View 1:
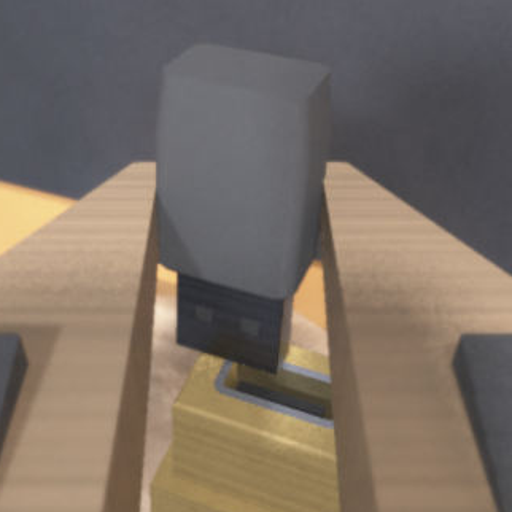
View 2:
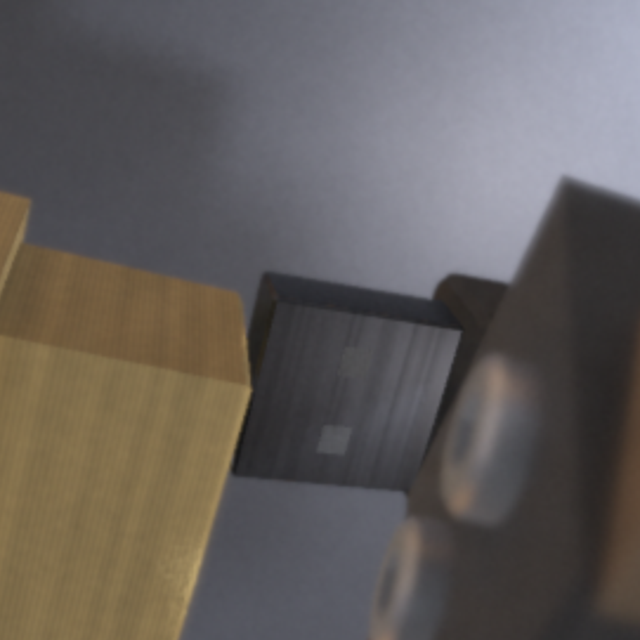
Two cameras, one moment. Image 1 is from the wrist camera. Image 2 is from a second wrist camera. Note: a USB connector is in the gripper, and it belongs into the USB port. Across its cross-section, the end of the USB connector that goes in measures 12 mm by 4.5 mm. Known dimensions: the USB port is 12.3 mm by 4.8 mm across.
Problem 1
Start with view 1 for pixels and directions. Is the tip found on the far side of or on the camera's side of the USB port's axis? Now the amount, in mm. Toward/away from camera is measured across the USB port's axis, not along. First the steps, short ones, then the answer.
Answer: View 1: tip at (232, 348), USB port at (283, 387)
View 2: tip at (245, 373), USB port at (205, 486)
Let g be the gap along the axis, d the offset away from view 1's camera, and s the offset to the right in view 1
s ≈ -5.9 mm
In view 1 it looks 3.4 mm out along the axis: 0.64 g + 0.77 d + 0.04 s = 3.4
In view 2 it looks 1.0 mm out along the axis: 0.99 g - 0.09 d - 0.09 s = 1.0
Solving: g = 0.8 mm, d = 4.0 mm
=> Far side, 4.0 mm
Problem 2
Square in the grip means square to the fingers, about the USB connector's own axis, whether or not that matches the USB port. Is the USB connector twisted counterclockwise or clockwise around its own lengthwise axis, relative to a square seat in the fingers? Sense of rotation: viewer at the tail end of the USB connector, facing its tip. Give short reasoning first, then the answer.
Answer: Across its tip, its midline runs from (183, 333) to (283, 363)
Square in the fingers, that would run from (178, 346) to (285, 350)
So it's rolled about 21° clockwise
=> Clockwise
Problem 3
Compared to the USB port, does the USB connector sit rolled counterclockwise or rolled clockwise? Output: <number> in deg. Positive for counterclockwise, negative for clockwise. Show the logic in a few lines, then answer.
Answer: Across its tip, its midline runs from (183, 333) to (283, 363)
Matched to the USB port, that would run from (182, 334) to (283, 362)
So it's rolled about 1° clockwise
=> -1
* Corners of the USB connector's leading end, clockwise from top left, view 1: (191, 321), (289, 350), (276, 376), (174, 345)
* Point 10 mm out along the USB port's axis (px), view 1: (291, 321)
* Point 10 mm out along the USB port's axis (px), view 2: (364, 513)
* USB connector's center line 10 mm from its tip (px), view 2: (401, 393)
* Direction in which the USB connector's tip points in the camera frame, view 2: [-0.89, -0.13, -0.44]
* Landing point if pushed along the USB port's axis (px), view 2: (232, 370)
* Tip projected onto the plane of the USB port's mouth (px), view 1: (231, 353)
